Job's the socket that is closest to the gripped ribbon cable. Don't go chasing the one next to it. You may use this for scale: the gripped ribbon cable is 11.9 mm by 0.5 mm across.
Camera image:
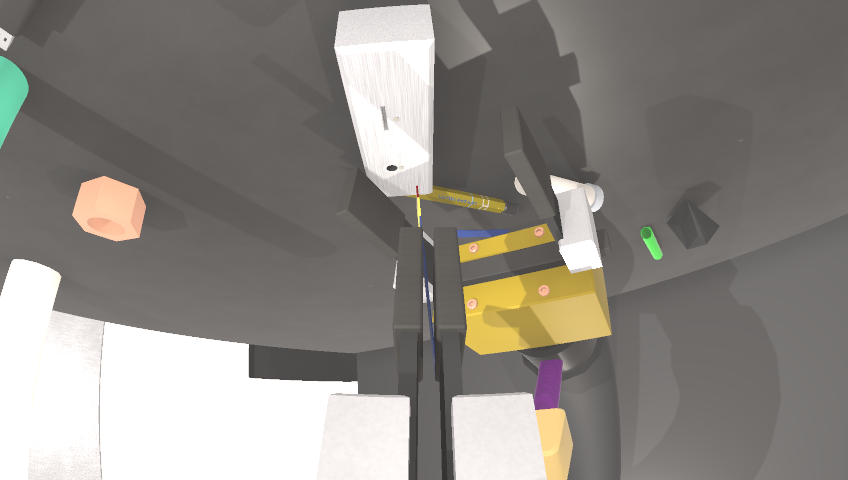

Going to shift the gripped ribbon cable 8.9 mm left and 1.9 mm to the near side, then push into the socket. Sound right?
Not yet. Swing the gripped ribbon cable's back end 5 degrees to the far side, pivoting on its leading end. Then make that move, and slide it straight in.
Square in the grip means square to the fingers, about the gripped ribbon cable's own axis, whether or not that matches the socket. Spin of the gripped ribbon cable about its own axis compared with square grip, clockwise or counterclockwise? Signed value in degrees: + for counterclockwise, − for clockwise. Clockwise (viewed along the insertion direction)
0
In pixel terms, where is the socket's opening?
[384, 119]
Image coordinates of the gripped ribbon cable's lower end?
[417, 197]
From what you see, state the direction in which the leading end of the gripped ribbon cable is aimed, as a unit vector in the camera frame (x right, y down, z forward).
[-0.10, -0.88, 0.46]
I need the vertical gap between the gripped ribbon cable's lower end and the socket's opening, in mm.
28.6
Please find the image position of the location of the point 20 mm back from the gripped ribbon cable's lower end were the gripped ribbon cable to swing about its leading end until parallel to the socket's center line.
[421, 261]
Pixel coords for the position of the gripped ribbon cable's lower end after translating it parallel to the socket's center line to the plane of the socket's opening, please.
[412, 121]
